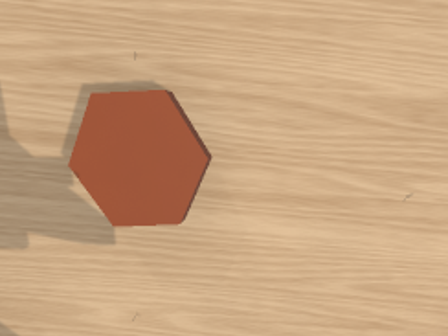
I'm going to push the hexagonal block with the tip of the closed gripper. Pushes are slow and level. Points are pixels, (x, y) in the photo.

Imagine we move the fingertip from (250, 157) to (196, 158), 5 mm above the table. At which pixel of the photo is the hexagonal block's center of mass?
(142, 161)

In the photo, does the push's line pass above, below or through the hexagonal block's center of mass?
Through it

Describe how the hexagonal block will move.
It slides along with almost no turn.
